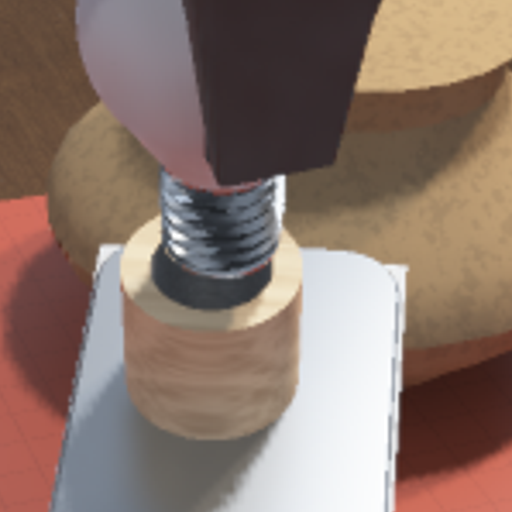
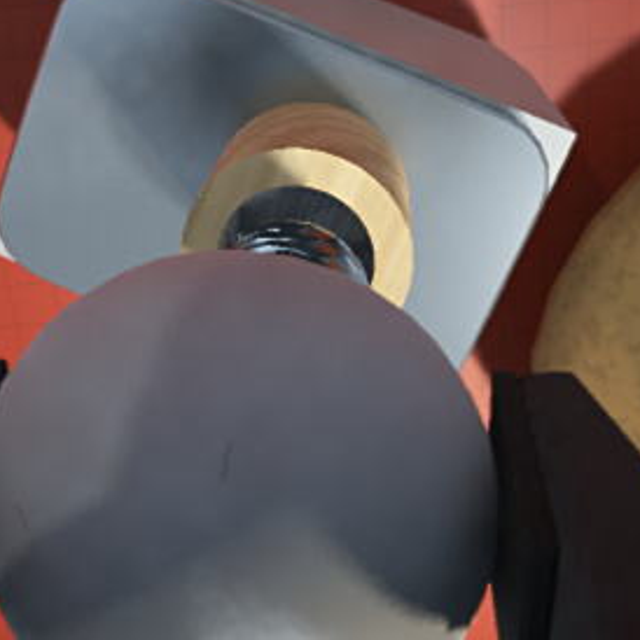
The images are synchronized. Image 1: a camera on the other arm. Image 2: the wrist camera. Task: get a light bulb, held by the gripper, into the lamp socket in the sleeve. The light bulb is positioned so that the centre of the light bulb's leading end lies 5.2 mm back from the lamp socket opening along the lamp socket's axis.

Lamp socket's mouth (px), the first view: (211,266)
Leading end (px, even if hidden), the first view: (221,238)
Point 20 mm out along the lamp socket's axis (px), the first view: (211,159)
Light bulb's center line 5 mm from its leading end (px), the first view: (221,212)
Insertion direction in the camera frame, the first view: [-0.03, 0.69, 0.73]
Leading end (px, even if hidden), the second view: (289,291)
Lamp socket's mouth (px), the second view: (295,261)
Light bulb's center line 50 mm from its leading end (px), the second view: (211,611)
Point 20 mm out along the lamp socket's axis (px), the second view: (277,341)
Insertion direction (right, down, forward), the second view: [0.00, -0.20, 0.98]
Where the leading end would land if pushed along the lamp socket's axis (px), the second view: (293,272)
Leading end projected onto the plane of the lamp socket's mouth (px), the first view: (221,265)
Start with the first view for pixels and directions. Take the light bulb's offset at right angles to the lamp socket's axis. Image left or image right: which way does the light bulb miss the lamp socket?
Image right
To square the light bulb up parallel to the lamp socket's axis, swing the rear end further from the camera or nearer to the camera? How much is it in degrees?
0°
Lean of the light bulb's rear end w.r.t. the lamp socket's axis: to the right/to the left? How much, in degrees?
0°
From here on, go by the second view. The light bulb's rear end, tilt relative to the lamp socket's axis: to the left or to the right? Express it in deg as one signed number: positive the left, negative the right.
0
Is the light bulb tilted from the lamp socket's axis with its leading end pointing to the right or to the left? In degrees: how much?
0°
